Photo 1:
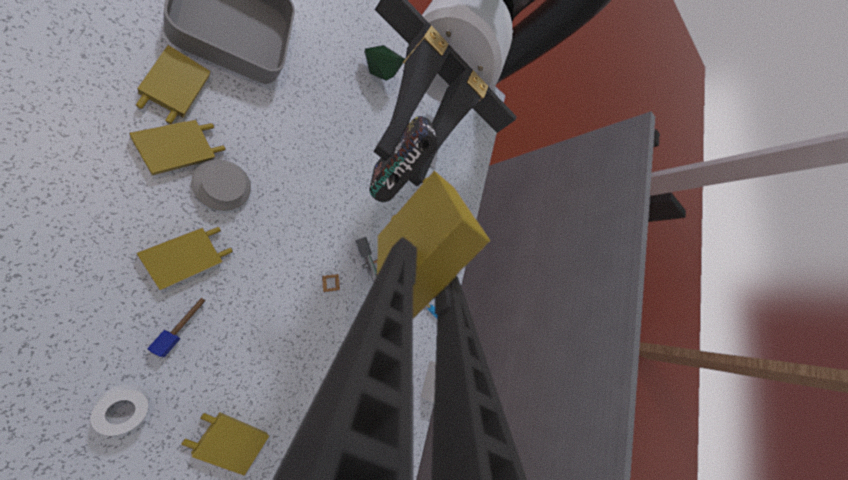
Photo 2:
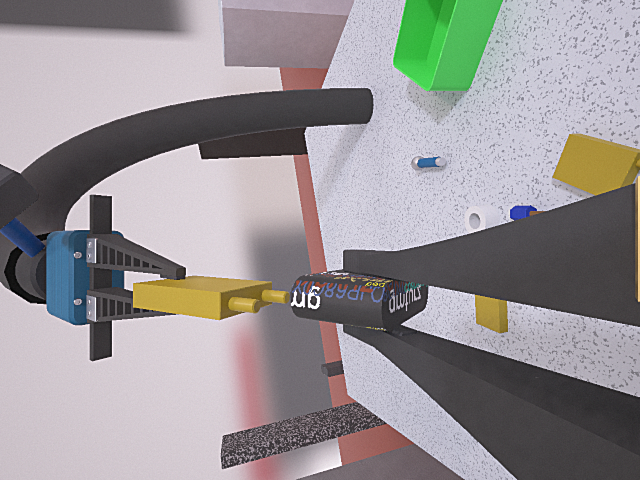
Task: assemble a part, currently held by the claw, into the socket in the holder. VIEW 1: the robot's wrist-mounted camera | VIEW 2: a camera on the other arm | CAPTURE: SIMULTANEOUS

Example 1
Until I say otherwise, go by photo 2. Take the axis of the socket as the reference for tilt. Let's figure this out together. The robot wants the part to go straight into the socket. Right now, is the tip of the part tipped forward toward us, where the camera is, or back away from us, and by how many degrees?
Back away from us, 7 degrees.
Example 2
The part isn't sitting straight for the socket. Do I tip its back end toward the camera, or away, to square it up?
Away
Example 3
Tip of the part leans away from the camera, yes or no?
Yes
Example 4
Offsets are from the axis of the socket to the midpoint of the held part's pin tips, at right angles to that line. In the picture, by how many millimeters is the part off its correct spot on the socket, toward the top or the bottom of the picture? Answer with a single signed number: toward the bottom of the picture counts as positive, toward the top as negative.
+6.3 mm
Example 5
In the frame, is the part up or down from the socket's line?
It's down from the line in the frame.
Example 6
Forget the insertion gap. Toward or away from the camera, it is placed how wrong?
Too far away from the camera
